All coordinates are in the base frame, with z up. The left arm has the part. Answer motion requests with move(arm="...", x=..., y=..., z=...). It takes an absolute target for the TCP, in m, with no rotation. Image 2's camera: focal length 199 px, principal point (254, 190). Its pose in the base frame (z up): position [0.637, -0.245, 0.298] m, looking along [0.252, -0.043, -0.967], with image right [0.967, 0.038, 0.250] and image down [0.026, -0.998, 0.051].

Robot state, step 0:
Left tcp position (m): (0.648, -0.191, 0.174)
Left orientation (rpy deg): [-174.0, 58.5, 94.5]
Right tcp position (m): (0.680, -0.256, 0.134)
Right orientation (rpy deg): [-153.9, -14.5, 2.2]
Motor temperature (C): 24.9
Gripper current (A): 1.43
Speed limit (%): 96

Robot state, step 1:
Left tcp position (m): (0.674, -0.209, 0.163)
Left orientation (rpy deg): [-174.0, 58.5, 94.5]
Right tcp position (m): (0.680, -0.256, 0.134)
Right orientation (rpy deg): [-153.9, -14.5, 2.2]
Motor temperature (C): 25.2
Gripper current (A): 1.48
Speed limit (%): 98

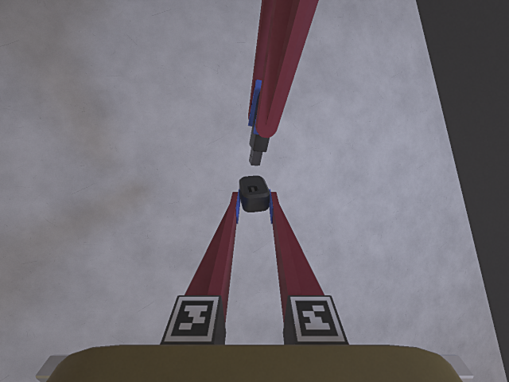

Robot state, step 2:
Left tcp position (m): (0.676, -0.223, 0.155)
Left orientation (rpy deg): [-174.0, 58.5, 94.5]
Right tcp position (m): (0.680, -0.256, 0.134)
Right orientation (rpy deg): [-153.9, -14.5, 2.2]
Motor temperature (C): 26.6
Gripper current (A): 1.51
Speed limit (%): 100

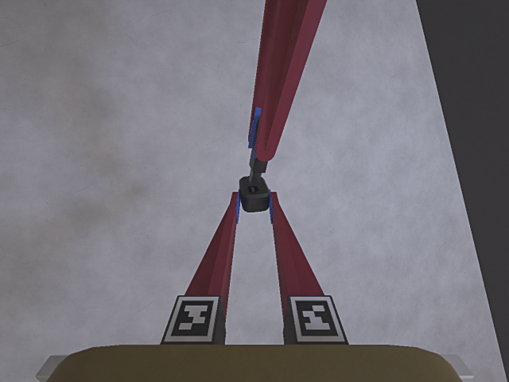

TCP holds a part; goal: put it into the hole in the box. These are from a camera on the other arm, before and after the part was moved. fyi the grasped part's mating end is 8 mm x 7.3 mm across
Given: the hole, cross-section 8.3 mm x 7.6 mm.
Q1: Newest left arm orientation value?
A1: [-174.0, 58.5, 94.5]

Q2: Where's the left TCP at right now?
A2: (0.676, -0.223, 0.155)
